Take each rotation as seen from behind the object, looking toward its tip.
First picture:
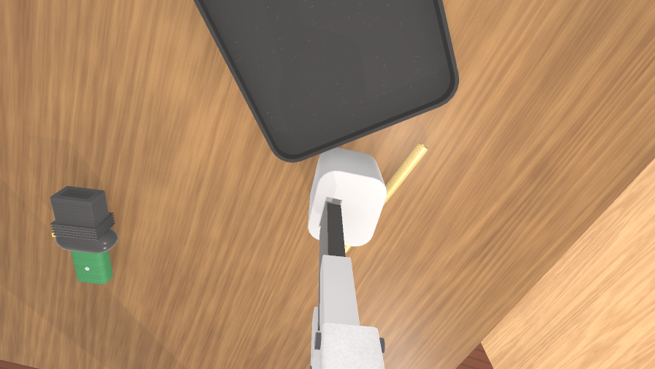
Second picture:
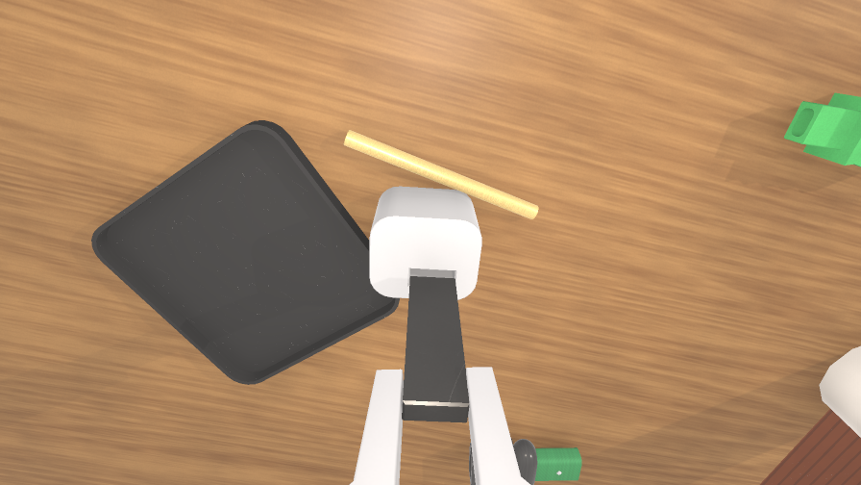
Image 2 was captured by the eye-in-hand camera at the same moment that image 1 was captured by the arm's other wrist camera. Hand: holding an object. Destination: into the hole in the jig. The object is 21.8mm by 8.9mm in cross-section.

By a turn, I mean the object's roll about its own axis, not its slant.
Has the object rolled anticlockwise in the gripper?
no

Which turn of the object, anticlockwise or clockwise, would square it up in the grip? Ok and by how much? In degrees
anticlockwise, 5 degrees
